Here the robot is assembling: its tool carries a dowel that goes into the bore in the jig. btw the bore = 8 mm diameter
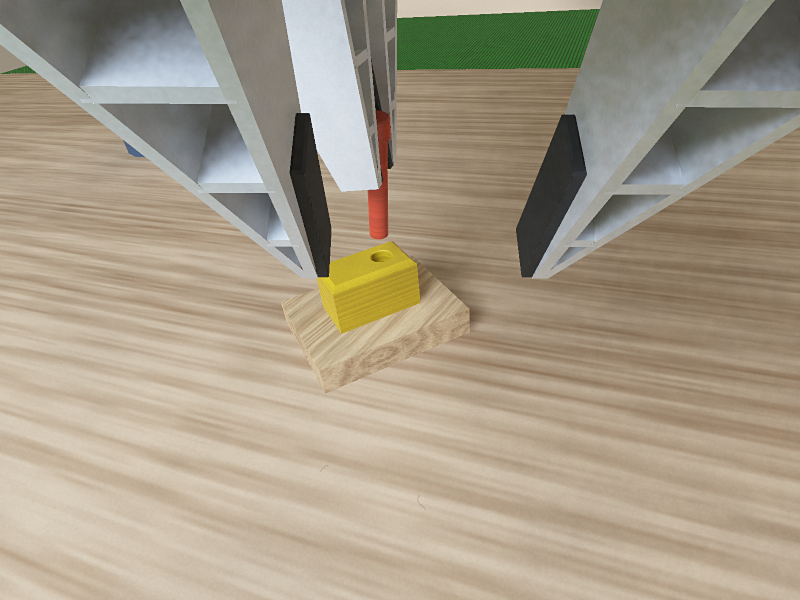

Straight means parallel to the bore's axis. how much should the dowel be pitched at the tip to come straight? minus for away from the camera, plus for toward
+7.5°

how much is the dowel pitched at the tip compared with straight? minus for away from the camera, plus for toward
-7.5°

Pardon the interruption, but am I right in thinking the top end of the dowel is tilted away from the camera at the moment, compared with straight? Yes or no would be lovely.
No

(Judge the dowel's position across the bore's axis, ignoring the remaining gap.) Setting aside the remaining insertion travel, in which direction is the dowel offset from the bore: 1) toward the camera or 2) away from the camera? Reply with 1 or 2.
1

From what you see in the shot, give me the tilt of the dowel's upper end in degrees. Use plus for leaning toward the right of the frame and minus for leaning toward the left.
5.0°

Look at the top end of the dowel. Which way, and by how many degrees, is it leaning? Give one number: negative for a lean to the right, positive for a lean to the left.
-5.0°
